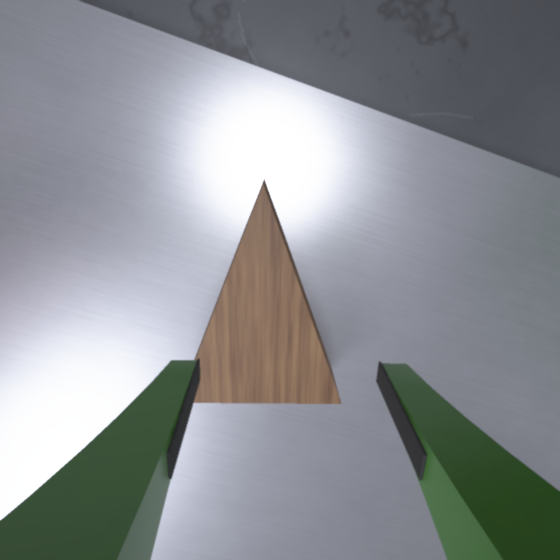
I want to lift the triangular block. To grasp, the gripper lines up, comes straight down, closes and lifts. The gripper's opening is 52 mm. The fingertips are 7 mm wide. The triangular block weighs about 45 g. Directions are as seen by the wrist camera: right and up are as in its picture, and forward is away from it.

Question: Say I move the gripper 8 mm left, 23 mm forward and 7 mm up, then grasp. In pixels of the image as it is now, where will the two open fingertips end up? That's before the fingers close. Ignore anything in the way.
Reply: (189, 334) and (337, 336)

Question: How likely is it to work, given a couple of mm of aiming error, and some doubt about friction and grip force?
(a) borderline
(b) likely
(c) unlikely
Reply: c

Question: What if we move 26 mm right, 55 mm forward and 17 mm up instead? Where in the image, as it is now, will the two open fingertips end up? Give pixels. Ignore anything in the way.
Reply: (285, 301) and (405, 304)

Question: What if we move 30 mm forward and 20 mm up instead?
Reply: (216, 296) and (357, 299)
